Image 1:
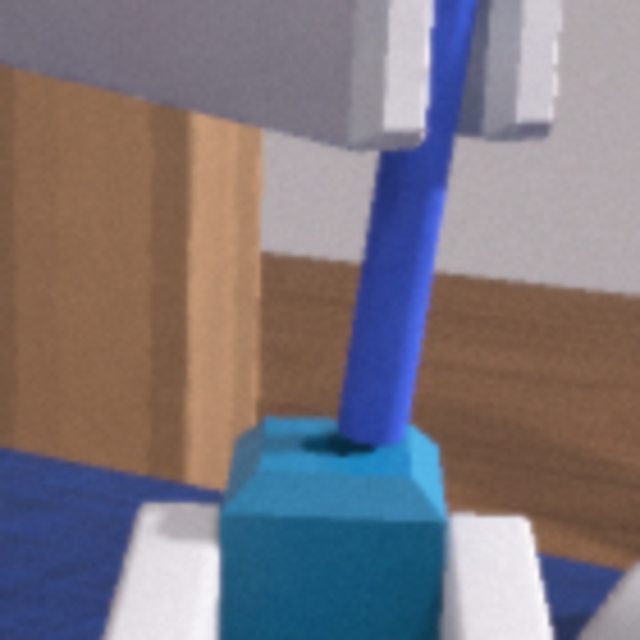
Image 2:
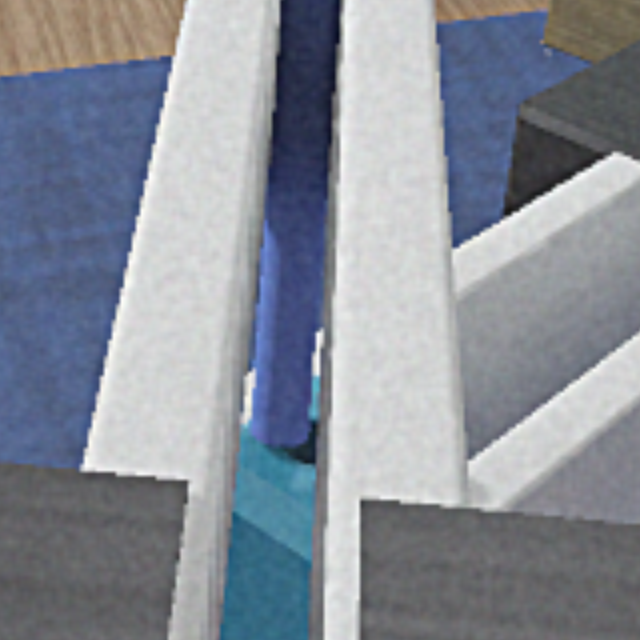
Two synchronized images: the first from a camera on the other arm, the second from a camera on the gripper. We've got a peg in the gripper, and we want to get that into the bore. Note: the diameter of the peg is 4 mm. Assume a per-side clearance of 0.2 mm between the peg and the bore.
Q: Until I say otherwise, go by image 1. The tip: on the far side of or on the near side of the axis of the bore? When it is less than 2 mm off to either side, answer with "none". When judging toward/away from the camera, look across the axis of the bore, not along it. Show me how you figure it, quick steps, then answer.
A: Image 1: tip at (371, 430), bore at (337, 444)
Image 2: tip at (279, 431), bore at (314, 441)
Let g be the gap along the axis, d the offset away from image 1's camera, and s the offset to the right in image 1
s ≈ 1.9 mm
In image 1 it looks 0.9 mm out along the axis: 0.96 g + 0.27 d = 0.9
In image 2 it looks 0.4 mm out along the axis: 0.78 g - 0.5 d + 0.36 s = 0.4
Solving: g = 0.5 mm, d = 1.4 mm
So: none
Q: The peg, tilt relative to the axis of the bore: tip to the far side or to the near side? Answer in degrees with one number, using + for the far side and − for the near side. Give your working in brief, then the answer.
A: If it were straight, the peg would be seen about 75° from end-on
It's seen about 67° from end-on
Its rear end leans 75 - 67 = 8° to the near side, so its tip points to the far side
So: 8
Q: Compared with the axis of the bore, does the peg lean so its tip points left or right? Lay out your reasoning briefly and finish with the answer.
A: Tip at (371, 430)
20 mm back along its center line: (425, 96)
If it were straight, that would be at (386, 83)
The difference has a component of 38.7 px right
At about 18.28 px/mm, that's 38.7 / 18.28 = 2.1 mm
Its rear end leans asin(2.1 / 20) = 6° that way, so its tip points left
So: Left
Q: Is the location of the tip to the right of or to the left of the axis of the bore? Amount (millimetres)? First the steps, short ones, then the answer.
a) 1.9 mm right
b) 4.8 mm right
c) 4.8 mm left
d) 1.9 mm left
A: Tip at (371, 430), bore at (337, 444)
Gap along the axis ≈ 0.5 mm
Pushed straight in, it lands at (370, 438)
Its miss has a component of 33.3 px right
Scale that way ≈ 17.39 px/mm
Offset = 33.3 / 17.39 = 1.9 mm
So: a
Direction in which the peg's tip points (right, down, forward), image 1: [-0.12, 0.91, 0.39]
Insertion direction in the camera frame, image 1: [-0.03, 0.97, 0.25]
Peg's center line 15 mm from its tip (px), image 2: (295, 221)
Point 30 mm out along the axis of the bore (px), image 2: (347, 43)
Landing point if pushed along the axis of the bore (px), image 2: (278, 437)
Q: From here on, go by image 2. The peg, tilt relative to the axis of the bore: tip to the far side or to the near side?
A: Near side
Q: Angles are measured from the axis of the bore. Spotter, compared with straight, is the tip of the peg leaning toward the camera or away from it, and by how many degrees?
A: Toward the camera, 10°
